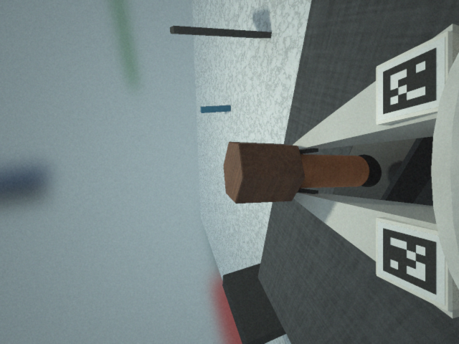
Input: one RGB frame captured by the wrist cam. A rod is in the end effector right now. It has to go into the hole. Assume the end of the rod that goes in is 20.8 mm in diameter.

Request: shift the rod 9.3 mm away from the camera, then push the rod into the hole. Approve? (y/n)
No. Swing the rod's back end 9 deg down in the image, pivoting on its tip. Then make that move, and guide it straight in.

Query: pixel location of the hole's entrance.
[364, 170]

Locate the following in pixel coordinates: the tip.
[356, 171]

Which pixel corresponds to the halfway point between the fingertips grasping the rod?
[292, 171]

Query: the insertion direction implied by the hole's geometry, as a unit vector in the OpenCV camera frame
[0.94, -0.15, 0.31]

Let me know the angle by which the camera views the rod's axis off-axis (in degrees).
42 deg

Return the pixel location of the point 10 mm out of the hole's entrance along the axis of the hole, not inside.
[354, 172]

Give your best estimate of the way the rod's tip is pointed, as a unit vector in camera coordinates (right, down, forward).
[0.96, 0.00, 0.28]

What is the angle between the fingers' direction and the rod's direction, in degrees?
90 deg

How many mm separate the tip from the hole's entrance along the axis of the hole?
18.4 mm

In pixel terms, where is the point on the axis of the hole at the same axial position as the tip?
[345, 174]

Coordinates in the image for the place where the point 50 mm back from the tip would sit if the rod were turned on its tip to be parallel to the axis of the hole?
[293, 183]

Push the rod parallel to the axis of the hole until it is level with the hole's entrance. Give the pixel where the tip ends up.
[376, 167]
